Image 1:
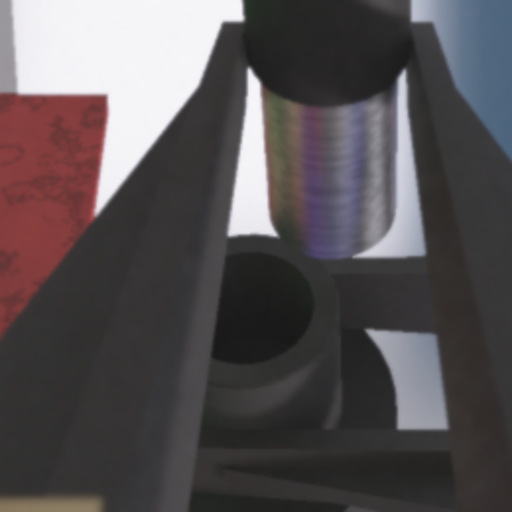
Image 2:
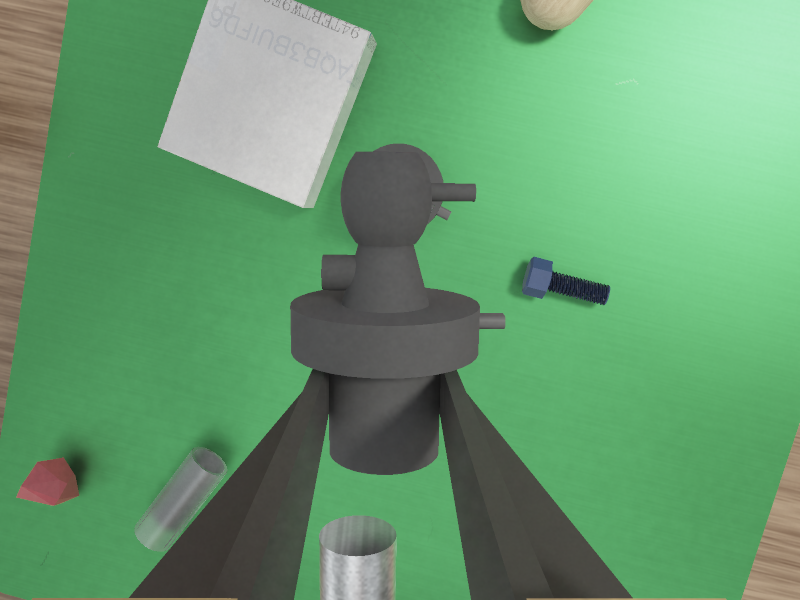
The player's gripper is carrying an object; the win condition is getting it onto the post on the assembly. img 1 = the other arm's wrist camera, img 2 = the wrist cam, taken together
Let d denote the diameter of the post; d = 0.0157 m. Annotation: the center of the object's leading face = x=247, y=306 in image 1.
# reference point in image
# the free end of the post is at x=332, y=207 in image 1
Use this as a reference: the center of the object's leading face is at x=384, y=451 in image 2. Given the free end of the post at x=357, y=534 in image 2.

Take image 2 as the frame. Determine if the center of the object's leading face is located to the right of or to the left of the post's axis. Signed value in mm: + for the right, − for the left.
+5.4

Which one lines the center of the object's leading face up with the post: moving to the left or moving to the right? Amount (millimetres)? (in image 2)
5.4 mm left

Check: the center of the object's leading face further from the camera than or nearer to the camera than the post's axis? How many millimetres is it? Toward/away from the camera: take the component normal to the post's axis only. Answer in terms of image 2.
10.6 mm further

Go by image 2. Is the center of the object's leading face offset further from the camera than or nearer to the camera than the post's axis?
Further
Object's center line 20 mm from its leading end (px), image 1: x=255, y=395
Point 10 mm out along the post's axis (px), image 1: x=333, y=258
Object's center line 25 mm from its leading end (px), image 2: x=385, y=338
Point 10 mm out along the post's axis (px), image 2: x=357, y=489
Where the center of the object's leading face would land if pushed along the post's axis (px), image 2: x=383, y=508
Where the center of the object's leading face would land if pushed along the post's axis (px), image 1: x=240, y=238
